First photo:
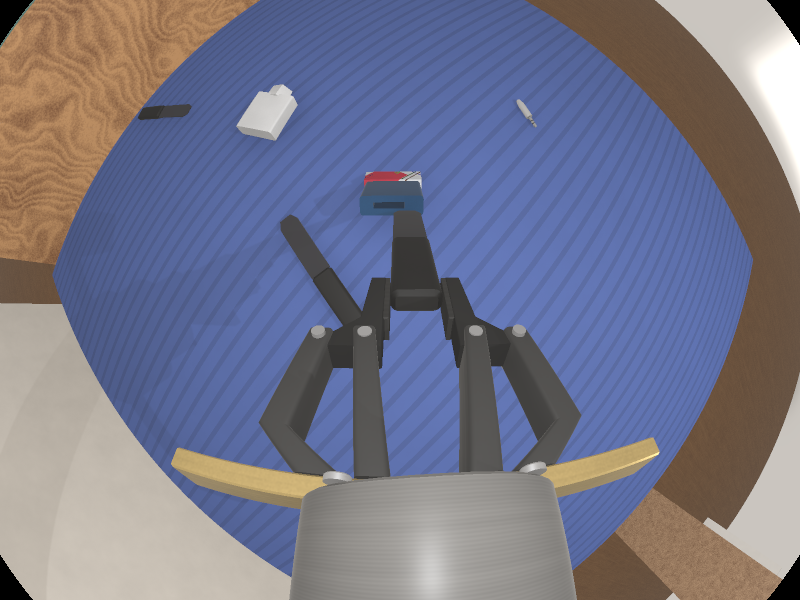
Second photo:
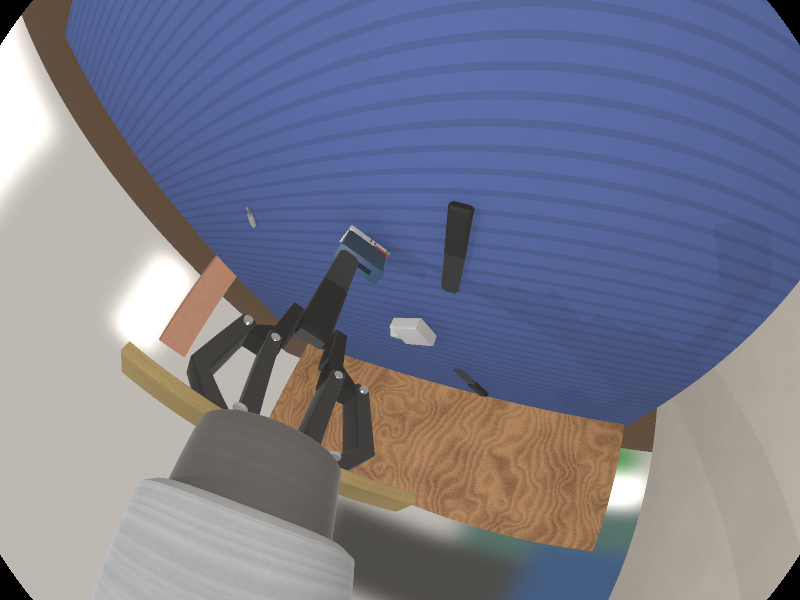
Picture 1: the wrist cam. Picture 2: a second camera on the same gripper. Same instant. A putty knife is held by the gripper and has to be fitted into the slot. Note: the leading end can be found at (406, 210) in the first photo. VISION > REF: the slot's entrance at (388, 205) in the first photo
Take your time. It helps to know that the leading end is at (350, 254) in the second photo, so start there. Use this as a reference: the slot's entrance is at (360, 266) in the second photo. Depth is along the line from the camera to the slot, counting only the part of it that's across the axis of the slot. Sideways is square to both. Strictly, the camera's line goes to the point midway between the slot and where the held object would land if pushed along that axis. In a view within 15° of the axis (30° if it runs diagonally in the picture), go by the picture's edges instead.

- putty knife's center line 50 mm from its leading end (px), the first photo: (409, 234)
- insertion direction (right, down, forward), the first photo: [0.00, -0.60, 0.80]
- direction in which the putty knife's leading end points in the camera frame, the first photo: [-0.01, -0.56, 0.83]
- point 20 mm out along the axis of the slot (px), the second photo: (357, 275)
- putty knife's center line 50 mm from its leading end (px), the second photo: (338, 278)
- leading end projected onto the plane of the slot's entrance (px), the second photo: (351, 254)
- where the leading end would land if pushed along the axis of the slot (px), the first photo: (406, 210)
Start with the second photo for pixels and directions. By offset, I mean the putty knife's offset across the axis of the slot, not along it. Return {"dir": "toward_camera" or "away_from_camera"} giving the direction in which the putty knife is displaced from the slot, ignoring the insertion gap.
{"dir": "toward_camera"}
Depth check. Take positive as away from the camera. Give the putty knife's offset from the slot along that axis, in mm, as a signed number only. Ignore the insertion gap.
-8.1
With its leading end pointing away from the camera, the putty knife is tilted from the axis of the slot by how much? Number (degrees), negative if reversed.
-3
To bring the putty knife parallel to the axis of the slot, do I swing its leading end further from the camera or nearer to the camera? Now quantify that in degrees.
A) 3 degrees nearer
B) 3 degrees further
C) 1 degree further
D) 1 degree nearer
B
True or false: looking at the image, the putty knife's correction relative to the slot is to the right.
True
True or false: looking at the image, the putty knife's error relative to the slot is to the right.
False
